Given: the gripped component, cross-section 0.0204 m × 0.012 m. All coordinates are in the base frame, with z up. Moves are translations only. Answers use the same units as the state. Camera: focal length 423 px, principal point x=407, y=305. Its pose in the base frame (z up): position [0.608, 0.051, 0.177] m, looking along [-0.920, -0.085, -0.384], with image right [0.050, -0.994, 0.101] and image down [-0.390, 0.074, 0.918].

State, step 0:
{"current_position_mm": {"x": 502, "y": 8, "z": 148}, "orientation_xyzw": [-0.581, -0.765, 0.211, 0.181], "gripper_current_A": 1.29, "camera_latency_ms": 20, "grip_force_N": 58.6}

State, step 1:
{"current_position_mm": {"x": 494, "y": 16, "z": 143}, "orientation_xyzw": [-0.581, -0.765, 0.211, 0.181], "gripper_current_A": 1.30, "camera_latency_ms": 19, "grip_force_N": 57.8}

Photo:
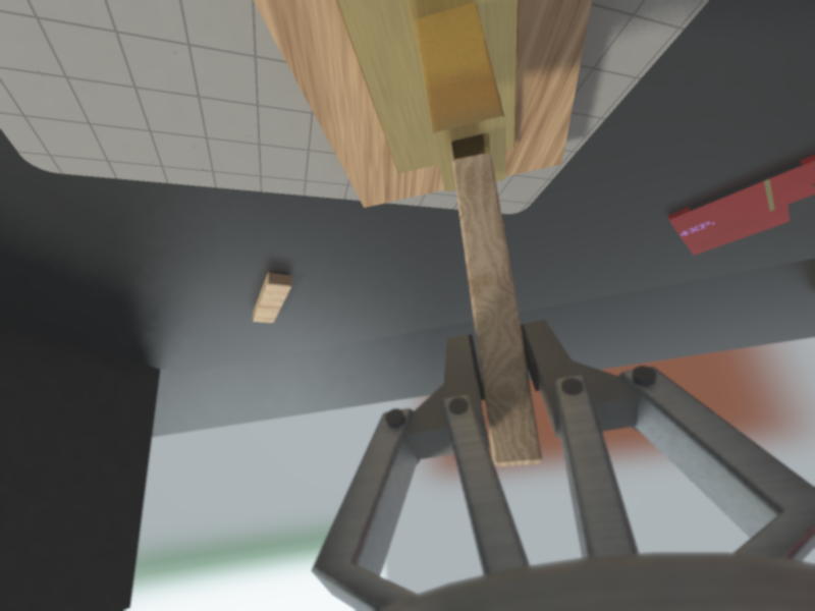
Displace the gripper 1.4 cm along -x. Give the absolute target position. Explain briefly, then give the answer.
Now at {"x": 494, "y": 16, "z": 143}
Move by {"x": -14, "y": 0, "z": 0}
x: 494 - 14 = 480
y: 16 + 0 = 16
z: 143 + 0 = 143
Final answer: {"x": 480, "y": 16, "z": 143}
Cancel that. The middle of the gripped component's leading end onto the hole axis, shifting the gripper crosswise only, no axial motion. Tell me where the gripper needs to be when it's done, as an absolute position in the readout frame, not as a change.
{"x": 491, "y": 14, "z": 143}
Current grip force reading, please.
57.8 N
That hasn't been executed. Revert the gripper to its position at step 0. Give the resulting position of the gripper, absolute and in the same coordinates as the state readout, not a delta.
{"x": 502, "y": 8, "z": 148}
